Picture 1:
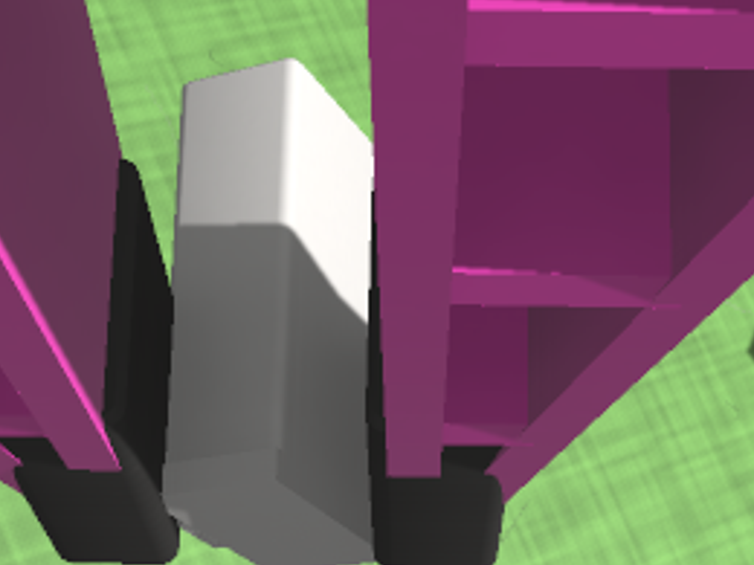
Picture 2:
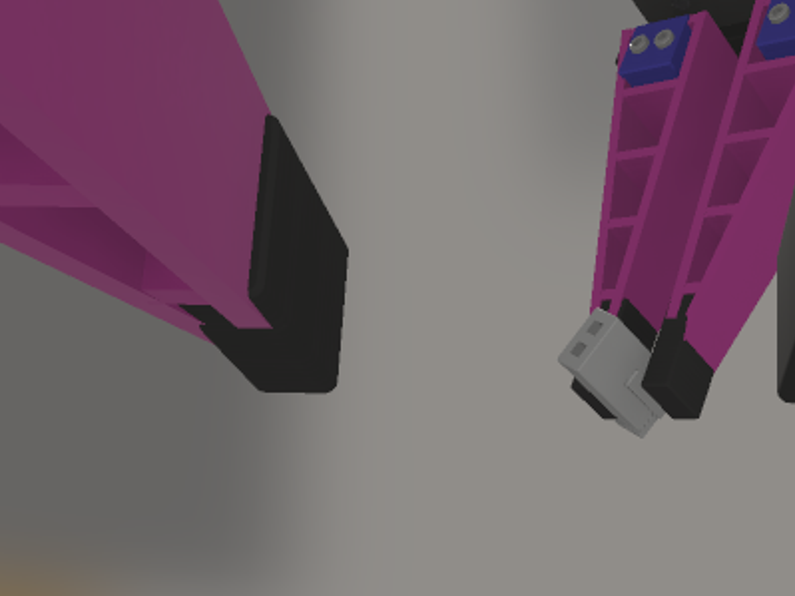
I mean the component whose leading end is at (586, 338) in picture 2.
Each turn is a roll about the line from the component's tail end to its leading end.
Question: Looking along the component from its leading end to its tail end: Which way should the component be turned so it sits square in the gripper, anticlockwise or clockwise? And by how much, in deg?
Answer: 24° anticlockwise
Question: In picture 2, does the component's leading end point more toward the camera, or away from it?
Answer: Toward
